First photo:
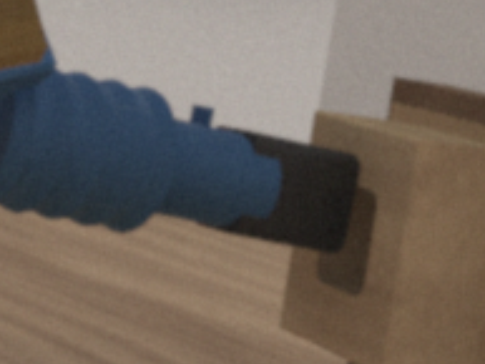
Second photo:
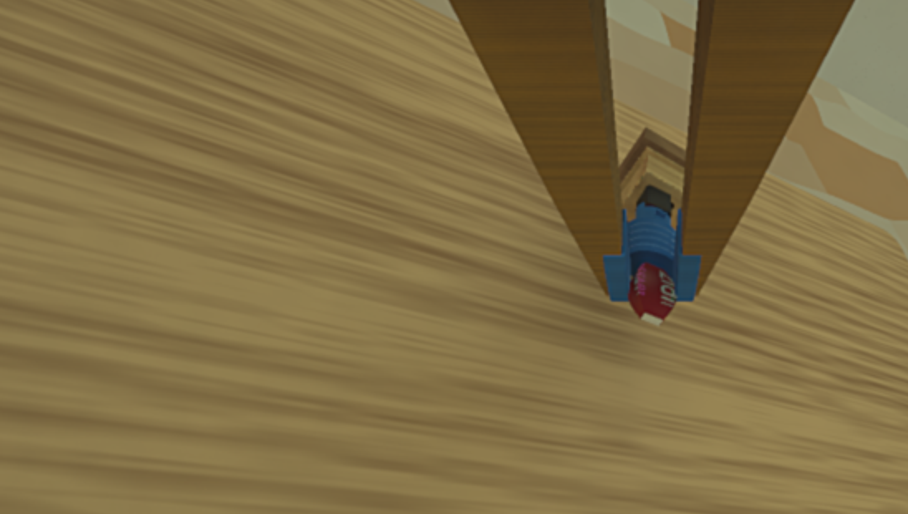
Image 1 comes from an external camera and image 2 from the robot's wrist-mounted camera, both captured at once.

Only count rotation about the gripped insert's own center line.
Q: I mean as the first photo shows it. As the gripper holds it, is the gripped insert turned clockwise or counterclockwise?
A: Clockwise
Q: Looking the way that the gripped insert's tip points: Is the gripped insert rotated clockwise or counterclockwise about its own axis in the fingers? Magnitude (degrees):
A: 29 deg clockwise
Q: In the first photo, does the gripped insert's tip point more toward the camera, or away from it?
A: Away
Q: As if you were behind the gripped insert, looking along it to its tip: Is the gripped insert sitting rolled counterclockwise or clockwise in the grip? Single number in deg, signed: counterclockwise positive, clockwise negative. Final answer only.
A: -29
